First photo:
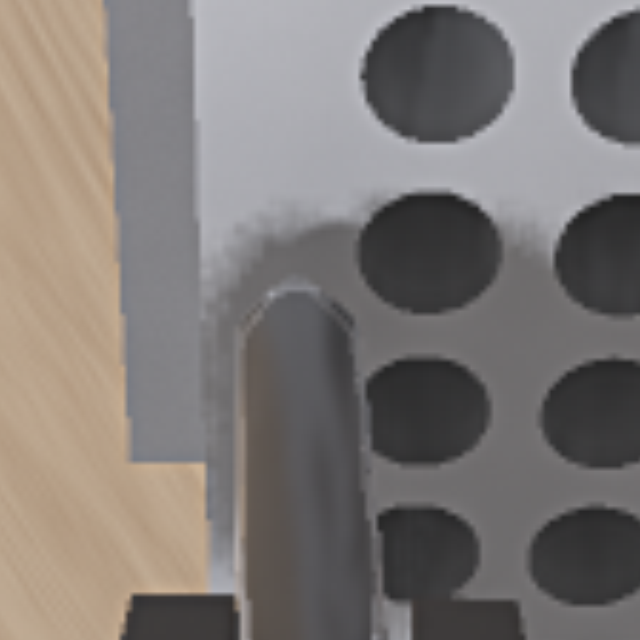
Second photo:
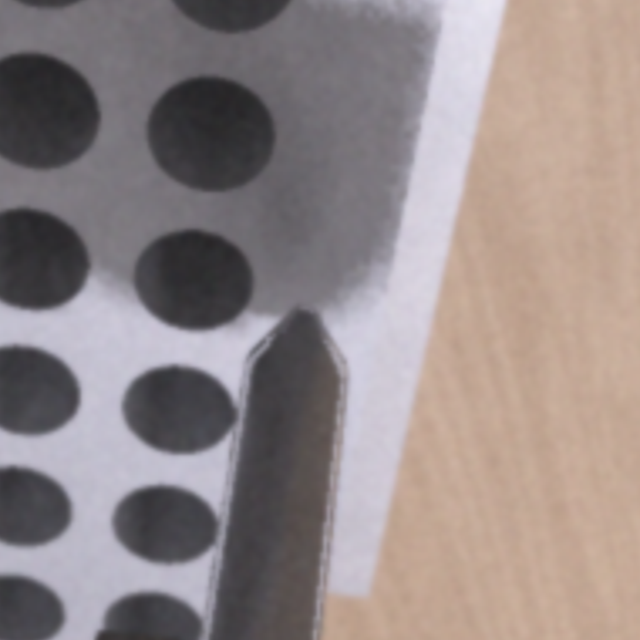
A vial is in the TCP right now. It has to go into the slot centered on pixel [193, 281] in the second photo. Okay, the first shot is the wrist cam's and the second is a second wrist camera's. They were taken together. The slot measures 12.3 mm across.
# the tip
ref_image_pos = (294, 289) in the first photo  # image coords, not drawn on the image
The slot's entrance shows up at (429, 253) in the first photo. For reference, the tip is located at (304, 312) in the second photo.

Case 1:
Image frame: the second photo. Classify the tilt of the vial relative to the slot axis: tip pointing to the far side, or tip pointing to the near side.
near side
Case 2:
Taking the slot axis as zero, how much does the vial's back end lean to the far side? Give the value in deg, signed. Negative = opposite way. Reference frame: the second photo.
4
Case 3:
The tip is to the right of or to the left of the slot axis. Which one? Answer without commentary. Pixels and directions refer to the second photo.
right
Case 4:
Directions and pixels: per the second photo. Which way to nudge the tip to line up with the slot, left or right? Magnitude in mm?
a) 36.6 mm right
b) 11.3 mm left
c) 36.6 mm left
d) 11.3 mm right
b
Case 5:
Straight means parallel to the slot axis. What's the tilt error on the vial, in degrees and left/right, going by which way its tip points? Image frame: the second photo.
3° right
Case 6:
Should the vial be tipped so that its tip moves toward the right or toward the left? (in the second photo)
Its tip should move toward the left.
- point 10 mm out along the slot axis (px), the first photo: (432, 322)
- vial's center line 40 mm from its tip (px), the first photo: (309, 580)
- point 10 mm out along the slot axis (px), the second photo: (186, 341)
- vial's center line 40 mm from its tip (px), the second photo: (265, 610)
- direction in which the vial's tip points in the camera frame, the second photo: [0.11, -0.76, 0.64]
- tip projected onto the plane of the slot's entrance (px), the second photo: (305, 288)
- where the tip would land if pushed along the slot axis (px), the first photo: (295, 261)
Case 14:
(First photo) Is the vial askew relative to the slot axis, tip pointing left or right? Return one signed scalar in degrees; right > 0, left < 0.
-2
